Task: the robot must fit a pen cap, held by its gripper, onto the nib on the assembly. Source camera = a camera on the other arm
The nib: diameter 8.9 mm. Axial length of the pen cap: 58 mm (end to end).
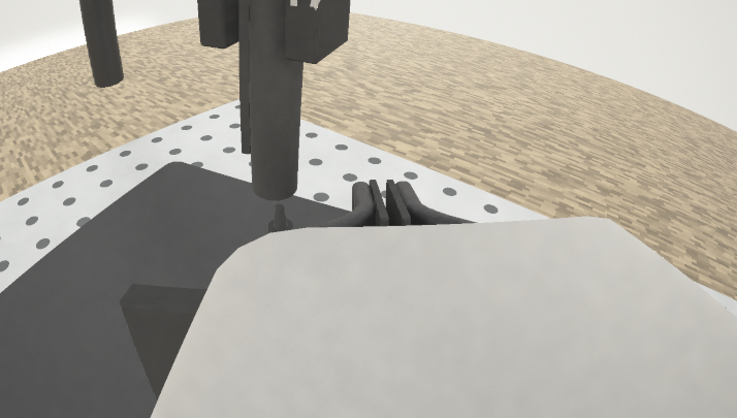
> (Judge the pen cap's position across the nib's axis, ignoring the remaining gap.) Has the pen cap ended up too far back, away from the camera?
No
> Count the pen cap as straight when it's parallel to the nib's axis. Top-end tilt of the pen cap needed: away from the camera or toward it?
The top end needs tilting 3.8° away from the camera.
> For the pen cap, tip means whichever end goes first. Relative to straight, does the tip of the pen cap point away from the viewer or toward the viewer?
away
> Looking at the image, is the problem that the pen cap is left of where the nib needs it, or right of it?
It's left of it.
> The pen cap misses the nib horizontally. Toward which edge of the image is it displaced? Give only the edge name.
left
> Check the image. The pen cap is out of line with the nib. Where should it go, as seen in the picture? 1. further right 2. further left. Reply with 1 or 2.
1
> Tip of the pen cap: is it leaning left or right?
Left.
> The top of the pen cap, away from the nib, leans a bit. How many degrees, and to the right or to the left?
2.1° to the right
